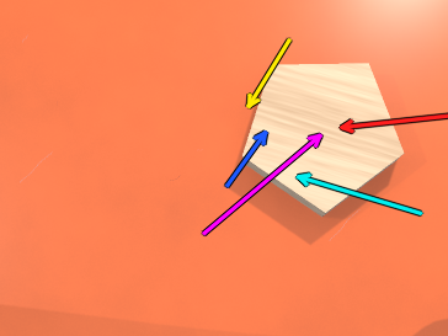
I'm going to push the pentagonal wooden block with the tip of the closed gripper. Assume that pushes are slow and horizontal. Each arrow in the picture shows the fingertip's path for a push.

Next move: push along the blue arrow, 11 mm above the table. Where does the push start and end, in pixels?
From (227, 185) to (265, 132)

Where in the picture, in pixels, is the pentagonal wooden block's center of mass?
(320, 133)

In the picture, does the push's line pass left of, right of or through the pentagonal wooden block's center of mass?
Left of it

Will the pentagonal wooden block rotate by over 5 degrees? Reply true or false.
true
